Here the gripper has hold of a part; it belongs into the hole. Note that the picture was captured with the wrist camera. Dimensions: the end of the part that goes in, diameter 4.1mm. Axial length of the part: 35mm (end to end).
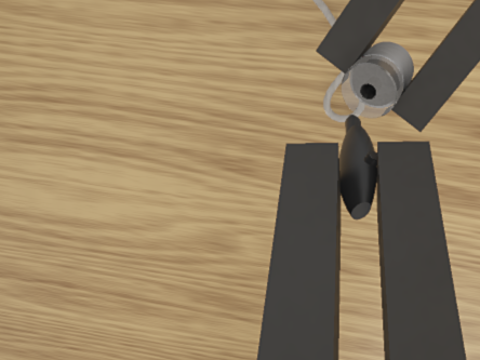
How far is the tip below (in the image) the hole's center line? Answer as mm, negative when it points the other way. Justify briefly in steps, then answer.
Tip at (352, 117), hole at (368, 91)
Gap along the axis ≈ 20.7 mm
Pushed straight in, it lands at (374, 90)
Its miss has a component of 1.7 px up in the image
Scale that way ≈ 3.27 px/mm
Offset = 1.7 / 3.27 = 0.5 mm
Answer: -0.5

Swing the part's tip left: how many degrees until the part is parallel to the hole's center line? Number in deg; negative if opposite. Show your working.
Tip at (352, 117)
30 mm back along its center line: (359, 196)
If it were straight, that would be at (310, 169)
The difference has a component of 45.3 px right
At about 4.39 px/mm, that's 45.3 / 4.39 = 10.3 mm
Its tail end leans asin(10.3 / 30) = 20° that way, so its tip points left
Answer: -20

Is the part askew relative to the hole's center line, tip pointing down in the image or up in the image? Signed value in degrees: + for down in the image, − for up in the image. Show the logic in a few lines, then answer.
Tip at (352, 117)
30 mm back along its center line: (359, 196)
If it were straight, that would be at (310, 169)
The difference has a component of 25.5 px down in the image
At about 4.0 px/mm, that's 25.5 / 4.0 = 6.4 mm
Its tail end leans asin(6.4 / 30) = 12° that way, so its tip points up in the image
Answer: -12

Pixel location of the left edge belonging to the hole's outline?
(360, 90)

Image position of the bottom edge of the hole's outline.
(368, 98)

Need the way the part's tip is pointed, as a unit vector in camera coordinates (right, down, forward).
[-0.07, -0.65, 0.76]

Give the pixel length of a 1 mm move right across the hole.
3.3

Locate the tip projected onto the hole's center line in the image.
(345, 118)
